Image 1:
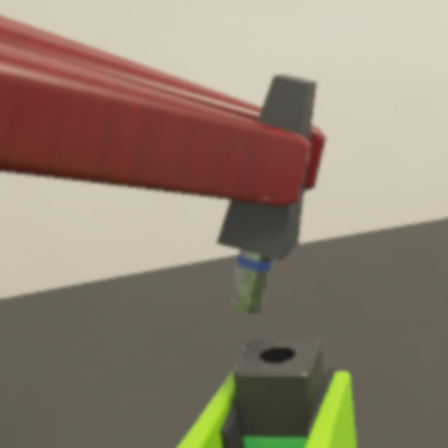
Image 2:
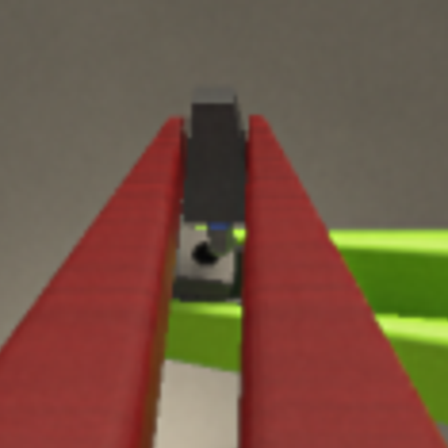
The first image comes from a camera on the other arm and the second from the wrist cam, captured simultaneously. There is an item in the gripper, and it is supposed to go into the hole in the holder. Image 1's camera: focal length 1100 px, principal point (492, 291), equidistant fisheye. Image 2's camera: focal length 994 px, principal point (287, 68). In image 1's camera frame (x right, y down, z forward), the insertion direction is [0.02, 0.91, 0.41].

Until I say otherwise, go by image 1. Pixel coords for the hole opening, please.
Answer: (277, 355)

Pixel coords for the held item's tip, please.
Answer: (245, 307)

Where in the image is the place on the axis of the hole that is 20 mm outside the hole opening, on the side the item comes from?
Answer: (262, 212)

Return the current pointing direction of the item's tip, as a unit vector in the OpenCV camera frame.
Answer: [-0.25, 0.94, 0.22]

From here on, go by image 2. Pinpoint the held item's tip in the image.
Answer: (221, 247)

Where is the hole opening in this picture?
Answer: (206, 254)

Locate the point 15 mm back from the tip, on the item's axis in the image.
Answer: (217, 174)

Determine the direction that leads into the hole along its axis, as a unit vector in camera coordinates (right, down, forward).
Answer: [-0.19, 0.66, 0.72]

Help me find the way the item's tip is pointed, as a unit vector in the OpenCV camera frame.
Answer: [0.00, 0.84, 0.54]

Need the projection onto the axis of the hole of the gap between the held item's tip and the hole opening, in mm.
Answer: 7.7

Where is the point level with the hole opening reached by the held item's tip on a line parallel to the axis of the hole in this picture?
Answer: (214, 271)

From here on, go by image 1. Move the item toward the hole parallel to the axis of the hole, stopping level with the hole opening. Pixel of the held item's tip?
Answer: (251, 360)

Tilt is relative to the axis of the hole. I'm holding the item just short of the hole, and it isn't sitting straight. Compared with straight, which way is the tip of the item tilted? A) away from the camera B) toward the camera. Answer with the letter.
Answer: B
